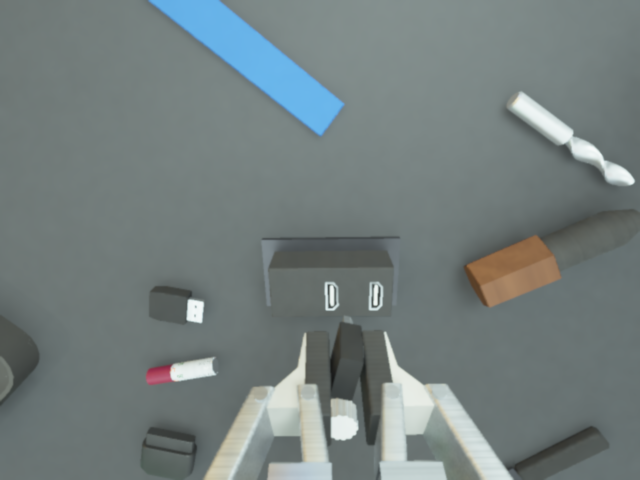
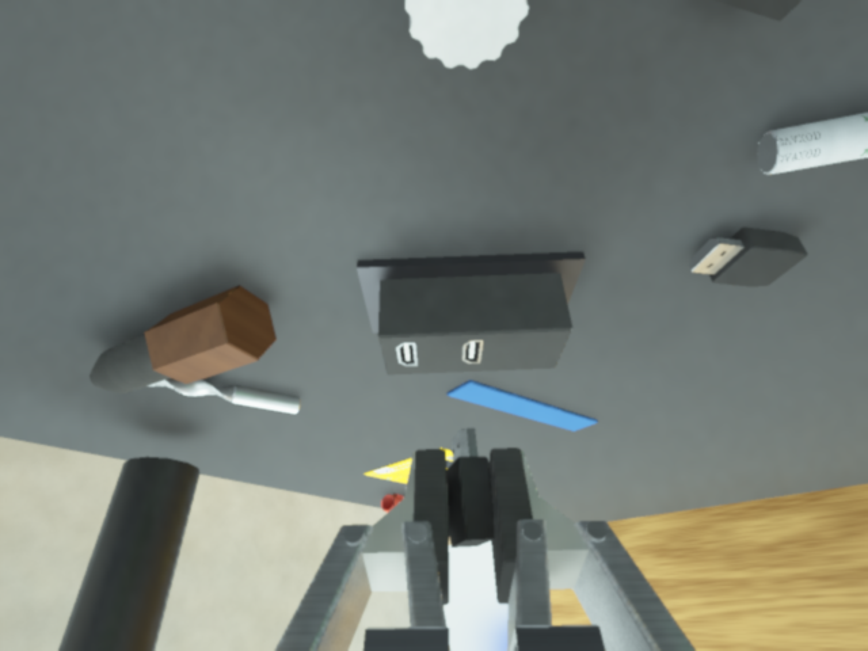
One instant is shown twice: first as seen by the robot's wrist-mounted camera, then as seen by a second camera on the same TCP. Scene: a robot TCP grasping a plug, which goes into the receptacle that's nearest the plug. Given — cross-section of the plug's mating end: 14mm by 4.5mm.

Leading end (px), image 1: x=345, y=330
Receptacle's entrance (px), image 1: x=331, y=296
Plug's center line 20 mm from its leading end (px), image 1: x=345, y=360
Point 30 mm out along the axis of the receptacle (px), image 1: x=332, y=331
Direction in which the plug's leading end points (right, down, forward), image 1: [0.06, -0.32, 0.95]
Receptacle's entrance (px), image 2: x=472, y=352
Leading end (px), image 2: x=461, y=435
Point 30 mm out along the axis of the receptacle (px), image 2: x=479, y=438
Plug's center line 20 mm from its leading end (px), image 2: x=468, y=503
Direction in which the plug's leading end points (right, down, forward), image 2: [-0.06, -0.86, 0.50]
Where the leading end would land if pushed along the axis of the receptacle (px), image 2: x=456, y=352
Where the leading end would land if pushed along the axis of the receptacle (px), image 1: x=342, y=296
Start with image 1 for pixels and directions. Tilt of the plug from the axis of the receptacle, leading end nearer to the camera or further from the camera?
Further
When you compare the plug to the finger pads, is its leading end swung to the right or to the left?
Right
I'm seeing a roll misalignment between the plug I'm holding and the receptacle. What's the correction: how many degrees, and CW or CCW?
13° CCW
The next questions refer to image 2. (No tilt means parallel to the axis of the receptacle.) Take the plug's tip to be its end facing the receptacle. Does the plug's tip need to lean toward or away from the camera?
It needs to lean away from the camera.
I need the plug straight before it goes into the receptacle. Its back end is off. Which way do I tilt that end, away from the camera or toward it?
Toward the camera.
